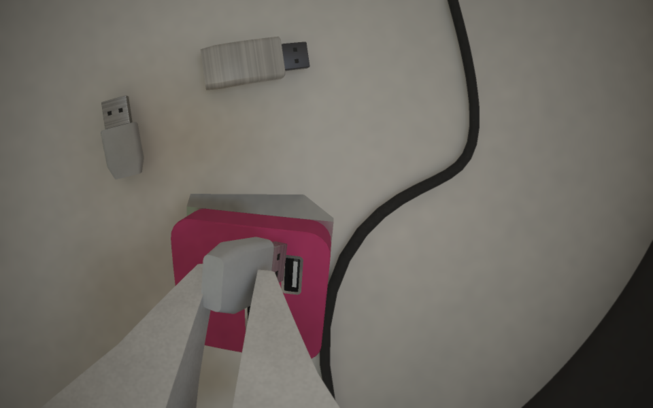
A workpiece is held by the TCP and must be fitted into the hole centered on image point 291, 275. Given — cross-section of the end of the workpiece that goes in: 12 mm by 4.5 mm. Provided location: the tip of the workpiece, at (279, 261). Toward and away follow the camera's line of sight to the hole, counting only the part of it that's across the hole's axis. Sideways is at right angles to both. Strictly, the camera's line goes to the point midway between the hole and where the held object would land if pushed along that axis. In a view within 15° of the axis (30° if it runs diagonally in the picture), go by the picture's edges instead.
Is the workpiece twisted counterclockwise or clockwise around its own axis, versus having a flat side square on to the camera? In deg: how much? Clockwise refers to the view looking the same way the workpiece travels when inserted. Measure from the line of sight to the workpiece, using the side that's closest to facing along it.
clockwise, 29.1°

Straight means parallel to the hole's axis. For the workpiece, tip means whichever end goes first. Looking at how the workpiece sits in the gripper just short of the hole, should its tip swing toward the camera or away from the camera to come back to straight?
Its tip should swing 7.7° toward the camera.

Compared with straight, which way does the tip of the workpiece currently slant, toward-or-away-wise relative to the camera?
Away from the camera

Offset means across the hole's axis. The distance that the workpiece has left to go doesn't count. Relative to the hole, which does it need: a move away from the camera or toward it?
away

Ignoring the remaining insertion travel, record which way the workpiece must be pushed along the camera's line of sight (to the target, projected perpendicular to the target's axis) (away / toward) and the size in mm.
Away, 5.4 mm

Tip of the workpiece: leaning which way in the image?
Right

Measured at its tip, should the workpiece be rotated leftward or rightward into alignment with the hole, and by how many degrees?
Leftward, 19.5°
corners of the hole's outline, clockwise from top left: (285, 257), (300, 259), (298, 292), (283, 290)
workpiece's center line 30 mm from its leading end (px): (221, 280)
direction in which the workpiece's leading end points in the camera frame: [0.29, 0.01, 0.96]
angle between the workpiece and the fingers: 43.3°
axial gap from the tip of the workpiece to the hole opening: 4.1 mm
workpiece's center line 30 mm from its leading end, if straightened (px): (256, 313)
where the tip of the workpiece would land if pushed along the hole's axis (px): (281, 255)
